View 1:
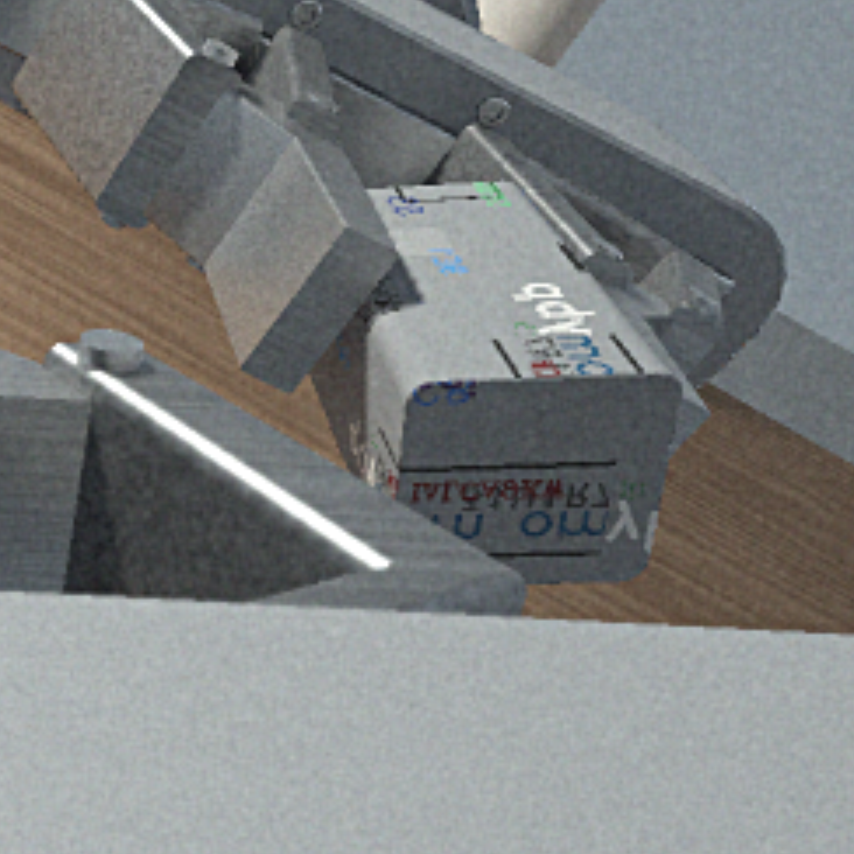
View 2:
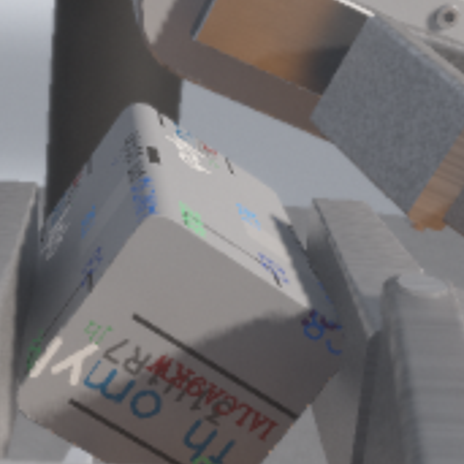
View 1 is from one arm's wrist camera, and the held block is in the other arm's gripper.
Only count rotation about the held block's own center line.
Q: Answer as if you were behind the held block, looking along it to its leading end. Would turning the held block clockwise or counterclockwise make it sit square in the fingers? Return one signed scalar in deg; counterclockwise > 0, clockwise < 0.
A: 31.7
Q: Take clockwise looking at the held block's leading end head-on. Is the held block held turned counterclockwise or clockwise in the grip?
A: Counterclockwise
